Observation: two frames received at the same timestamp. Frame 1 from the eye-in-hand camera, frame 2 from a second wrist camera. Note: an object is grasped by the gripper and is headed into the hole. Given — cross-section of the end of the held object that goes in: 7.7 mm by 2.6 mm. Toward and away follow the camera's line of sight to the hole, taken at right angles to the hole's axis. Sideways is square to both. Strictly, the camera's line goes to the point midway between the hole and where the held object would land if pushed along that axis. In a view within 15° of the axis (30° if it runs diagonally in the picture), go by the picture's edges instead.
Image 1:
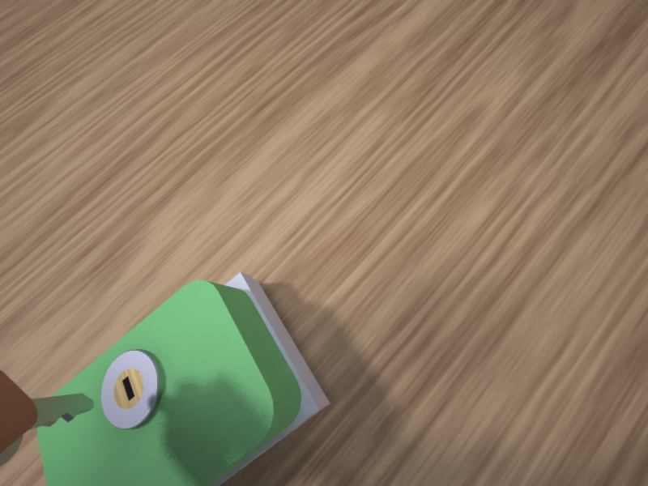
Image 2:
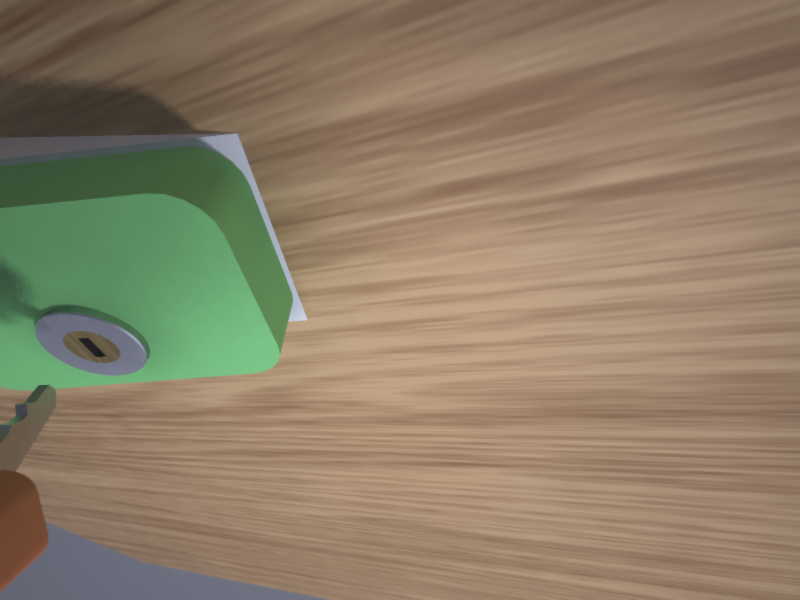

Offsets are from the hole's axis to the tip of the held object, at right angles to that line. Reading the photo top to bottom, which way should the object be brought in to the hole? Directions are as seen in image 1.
Toward the top
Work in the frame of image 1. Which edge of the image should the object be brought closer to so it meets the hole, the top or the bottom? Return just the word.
top
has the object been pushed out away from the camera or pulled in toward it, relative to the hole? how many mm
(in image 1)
pulled in toward the camera, 1.9 mm
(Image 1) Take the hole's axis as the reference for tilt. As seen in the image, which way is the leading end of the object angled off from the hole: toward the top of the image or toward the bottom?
bottom
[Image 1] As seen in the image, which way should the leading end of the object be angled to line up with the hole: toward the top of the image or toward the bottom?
top
